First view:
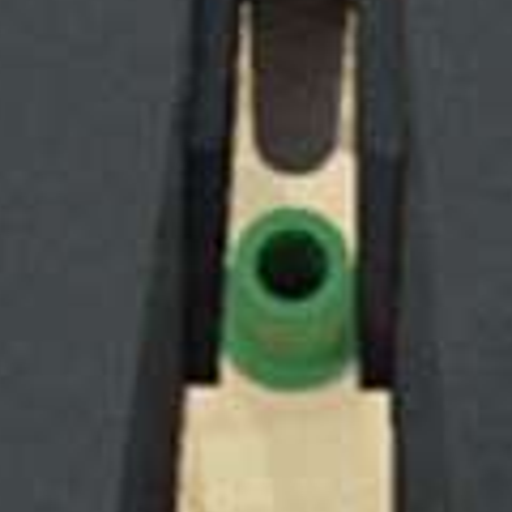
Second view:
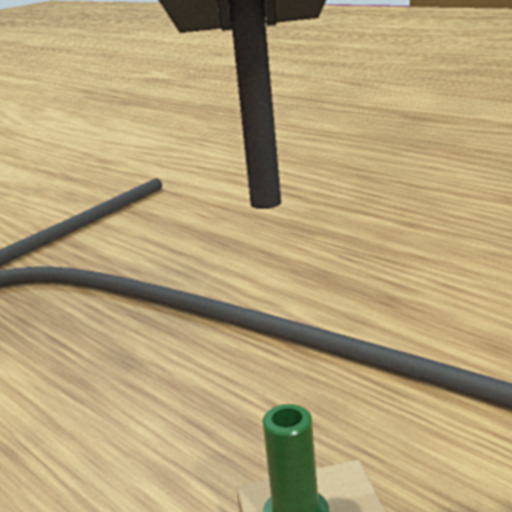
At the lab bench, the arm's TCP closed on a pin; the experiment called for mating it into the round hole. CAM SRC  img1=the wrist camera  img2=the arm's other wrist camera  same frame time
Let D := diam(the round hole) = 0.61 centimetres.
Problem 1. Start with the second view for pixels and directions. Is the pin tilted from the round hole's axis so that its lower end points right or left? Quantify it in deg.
0.0°
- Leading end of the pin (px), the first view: (295, 134)
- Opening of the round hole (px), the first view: (292, 265)
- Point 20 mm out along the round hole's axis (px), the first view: (293, 215)
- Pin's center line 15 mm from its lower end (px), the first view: (296, 71)
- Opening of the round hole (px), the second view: (286, 417)
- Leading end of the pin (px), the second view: (265, 203)
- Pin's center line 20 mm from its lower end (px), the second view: (254, 87)
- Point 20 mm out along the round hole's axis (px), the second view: (278, 327)
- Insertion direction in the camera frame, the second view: [0.10, 0.92, 0.38]
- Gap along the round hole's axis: 44 mm
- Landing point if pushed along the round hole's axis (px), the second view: (286, 417)
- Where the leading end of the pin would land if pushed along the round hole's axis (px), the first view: (291, 263)
